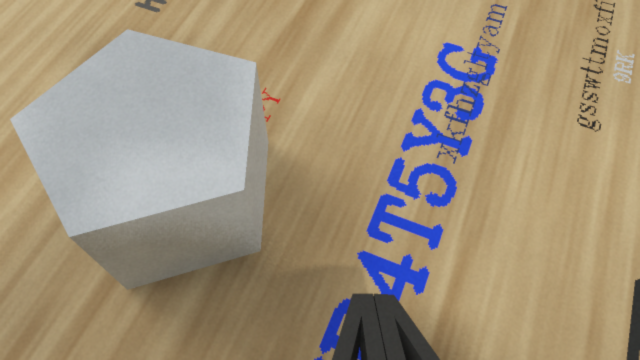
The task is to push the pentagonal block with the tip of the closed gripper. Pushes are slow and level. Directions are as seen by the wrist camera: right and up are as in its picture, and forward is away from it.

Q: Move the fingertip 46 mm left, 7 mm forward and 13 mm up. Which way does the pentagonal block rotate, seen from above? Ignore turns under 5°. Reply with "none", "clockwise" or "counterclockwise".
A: clockwise

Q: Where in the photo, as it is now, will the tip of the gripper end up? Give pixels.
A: (148, 236)

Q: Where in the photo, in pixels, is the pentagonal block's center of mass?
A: (163, 160)

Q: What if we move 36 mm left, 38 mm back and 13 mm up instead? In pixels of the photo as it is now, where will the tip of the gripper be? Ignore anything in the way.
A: (100, 274)
